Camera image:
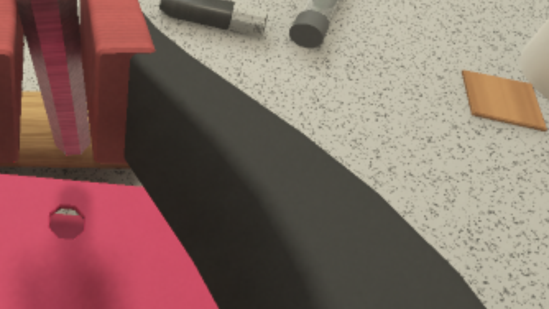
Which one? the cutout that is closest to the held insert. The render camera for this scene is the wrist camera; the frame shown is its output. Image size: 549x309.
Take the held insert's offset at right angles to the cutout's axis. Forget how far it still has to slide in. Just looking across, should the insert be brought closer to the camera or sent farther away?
closer
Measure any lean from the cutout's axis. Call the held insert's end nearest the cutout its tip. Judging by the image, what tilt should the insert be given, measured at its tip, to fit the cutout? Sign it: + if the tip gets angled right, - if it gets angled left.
-3.7°
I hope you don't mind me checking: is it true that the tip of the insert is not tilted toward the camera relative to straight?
Yes
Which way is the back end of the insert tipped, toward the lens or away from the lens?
Toward the lens
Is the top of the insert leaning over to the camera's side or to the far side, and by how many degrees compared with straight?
To the camera's side, 17.5 degrees.
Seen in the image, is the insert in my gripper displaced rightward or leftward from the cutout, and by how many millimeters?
Rightward, 1 mm
